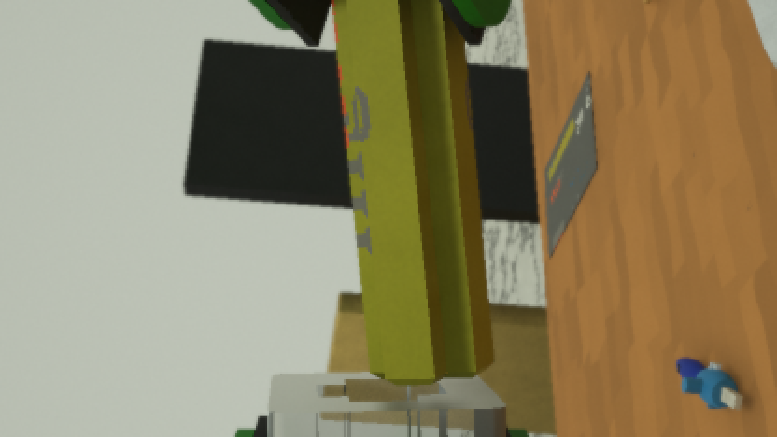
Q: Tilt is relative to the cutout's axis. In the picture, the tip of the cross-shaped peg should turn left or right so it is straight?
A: left

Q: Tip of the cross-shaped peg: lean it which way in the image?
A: Left

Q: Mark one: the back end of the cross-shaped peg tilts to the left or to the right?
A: left

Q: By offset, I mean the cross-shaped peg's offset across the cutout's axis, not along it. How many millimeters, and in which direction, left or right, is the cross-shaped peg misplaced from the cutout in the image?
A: 7.0 mm, right

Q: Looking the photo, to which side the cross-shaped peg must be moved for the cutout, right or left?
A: Left

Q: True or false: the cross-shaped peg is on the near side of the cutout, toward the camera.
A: True

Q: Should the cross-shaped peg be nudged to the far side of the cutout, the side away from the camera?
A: Yes

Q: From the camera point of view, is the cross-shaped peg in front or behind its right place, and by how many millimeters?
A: In front, 2.5 mm
